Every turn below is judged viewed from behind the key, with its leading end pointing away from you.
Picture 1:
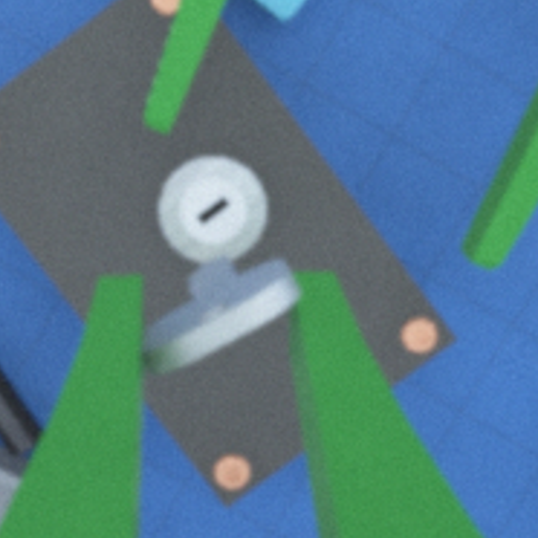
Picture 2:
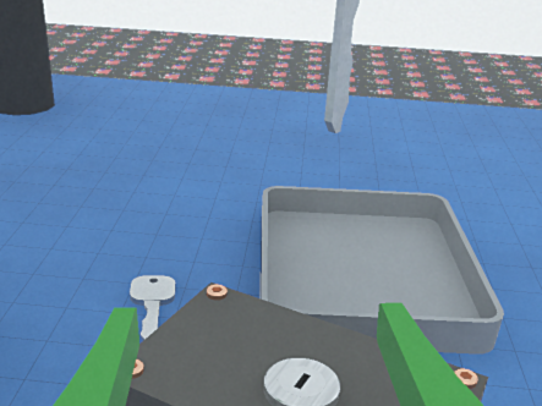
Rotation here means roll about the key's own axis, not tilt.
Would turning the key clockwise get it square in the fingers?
Yes
